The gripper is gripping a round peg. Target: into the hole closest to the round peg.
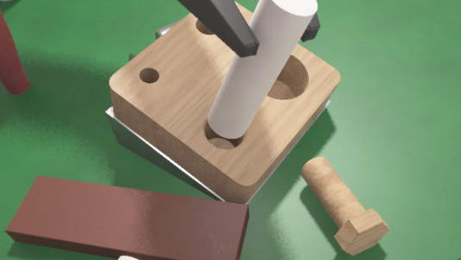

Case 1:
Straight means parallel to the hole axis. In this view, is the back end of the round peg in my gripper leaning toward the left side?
No
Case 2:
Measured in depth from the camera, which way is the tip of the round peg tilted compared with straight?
Toward the camera
